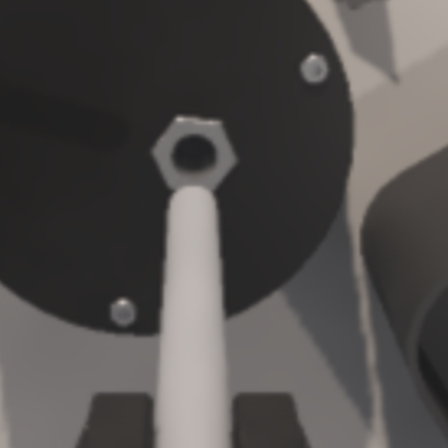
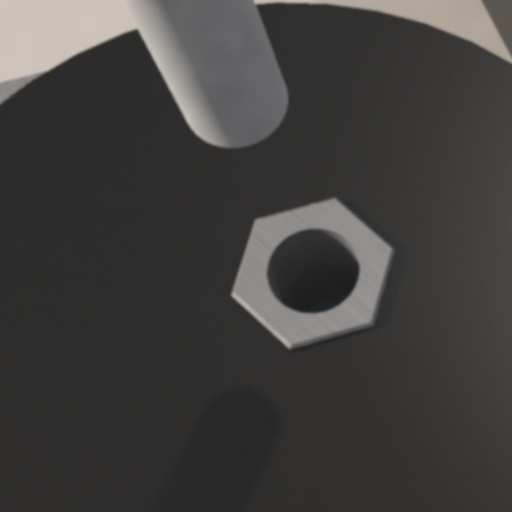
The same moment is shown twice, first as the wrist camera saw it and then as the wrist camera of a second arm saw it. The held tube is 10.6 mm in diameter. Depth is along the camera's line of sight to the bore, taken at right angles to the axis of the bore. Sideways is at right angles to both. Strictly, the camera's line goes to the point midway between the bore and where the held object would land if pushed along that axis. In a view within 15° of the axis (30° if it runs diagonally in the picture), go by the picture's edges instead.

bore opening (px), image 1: (194,156)
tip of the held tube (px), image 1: (192,208)
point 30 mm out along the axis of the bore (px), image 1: (194,191)
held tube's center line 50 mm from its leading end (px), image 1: (192,296)
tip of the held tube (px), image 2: (235,101)
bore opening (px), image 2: (313,270)
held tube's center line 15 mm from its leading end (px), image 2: (196,12)
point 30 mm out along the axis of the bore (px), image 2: (264,159)
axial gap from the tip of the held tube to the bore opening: 43 mm
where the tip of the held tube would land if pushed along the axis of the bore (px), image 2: (312,273)
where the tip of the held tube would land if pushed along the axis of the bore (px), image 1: (192,156)

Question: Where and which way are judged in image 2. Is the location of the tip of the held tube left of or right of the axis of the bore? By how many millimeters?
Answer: 0 mm

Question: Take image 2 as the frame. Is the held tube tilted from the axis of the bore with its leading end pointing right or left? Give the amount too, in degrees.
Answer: 0°

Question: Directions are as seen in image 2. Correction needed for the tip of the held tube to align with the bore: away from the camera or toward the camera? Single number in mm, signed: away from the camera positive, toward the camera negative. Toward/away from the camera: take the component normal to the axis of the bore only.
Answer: 0

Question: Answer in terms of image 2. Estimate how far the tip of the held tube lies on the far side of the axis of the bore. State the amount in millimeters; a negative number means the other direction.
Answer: 0

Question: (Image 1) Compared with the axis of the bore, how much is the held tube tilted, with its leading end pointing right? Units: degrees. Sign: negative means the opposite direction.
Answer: 0

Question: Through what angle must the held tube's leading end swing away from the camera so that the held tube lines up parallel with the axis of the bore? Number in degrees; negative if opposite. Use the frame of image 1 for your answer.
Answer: 0
